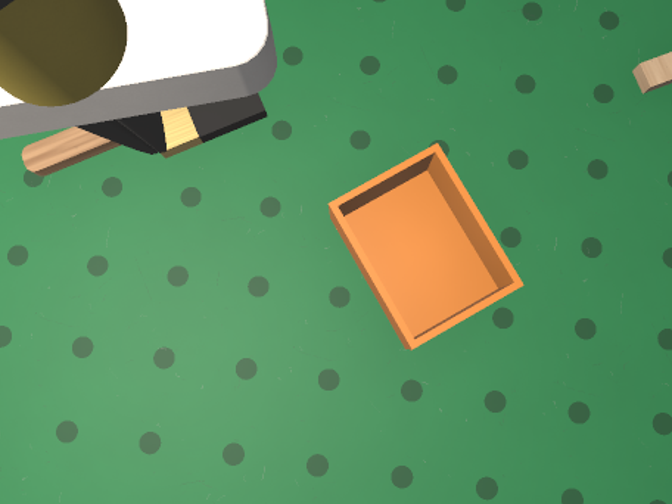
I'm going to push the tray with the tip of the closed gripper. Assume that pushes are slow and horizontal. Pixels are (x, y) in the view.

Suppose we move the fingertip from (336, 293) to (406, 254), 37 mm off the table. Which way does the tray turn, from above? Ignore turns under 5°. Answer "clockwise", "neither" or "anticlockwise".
neither
